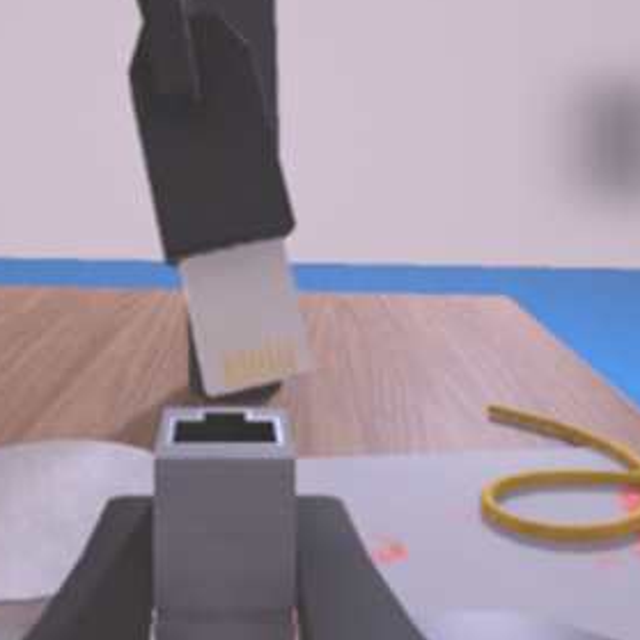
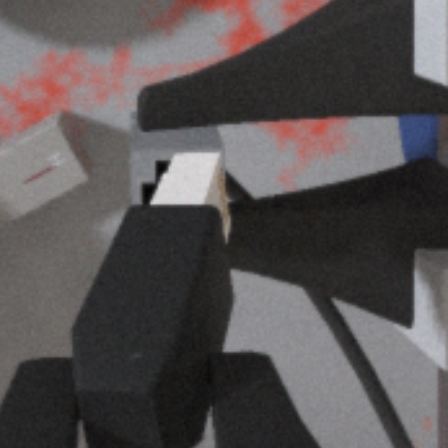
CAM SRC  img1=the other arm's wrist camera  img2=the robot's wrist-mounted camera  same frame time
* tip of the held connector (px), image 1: [259, 383]
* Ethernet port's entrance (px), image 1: [224, 430]
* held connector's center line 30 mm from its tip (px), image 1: [201, 128]
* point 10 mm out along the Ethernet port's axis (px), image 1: [224, 344]
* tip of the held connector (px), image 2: [203, 188]
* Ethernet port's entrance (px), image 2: [178, 198]
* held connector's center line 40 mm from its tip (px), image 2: [129, 406]
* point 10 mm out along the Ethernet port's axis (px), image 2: [182, 223]
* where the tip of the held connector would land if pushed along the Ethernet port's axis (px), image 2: [199, 172]
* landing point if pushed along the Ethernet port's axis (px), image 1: [259, 442]

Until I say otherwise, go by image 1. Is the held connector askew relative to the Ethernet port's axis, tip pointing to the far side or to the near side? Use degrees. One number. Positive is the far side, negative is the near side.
-16

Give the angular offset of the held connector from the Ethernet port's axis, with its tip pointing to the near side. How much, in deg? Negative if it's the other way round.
+16

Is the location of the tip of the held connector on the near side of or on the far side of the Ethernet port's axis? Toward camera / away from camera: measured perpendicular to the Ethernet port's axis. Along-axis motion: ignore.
near side

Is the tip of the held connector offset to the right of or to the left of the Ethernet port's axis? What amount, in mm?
right, 3.9 mm

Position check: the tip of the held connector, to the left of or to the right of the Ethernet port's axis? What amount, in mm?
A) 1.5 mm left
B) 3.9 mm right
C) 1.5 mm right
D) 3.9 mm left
B

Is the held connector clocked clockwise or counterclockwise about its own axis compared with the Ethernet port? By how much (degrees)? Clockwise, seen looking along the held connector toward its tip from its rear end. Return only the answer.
counterclockwise, 7°

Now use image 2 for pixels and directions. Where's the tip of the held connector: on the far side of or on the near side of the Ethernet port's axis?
near side

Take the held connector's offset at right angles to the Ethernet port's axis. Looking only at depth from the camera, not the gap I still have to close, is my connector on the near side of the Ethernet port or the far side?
It's on the near side.
